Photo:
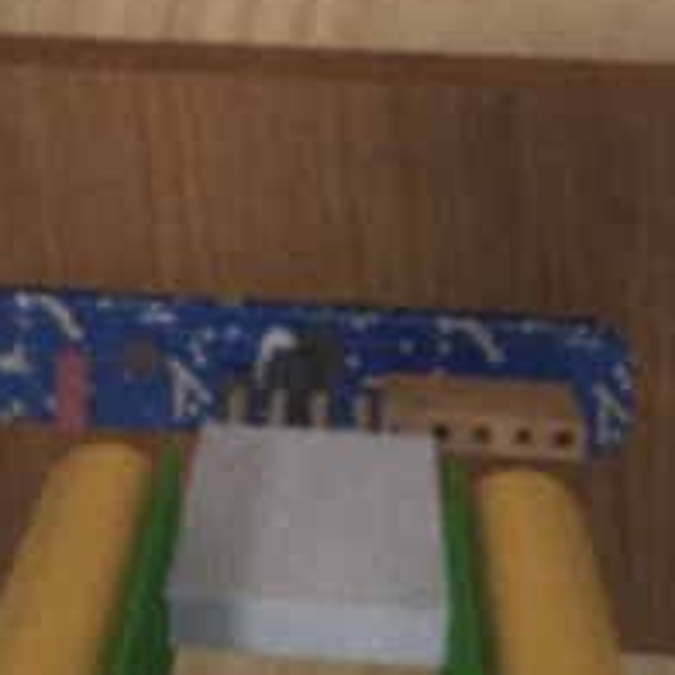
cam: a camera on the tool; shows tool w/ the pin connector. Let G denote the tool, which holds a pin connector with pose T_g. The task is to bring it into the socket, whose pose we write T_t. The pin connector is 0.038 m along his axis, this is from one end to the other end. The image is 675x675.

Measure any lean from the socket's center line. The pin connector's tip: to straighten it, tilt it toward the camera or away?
Away, by 9°.
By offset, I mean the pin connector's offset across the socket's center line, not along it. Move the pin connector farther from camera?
Yes
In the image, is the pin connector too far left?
Yes
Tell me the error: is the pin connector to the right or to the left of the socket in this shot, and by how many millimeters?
To the left, 19.6 millimeters
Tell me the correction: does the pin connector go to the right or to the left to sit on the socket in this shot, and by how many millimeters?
To the right, 19.6 millimeters
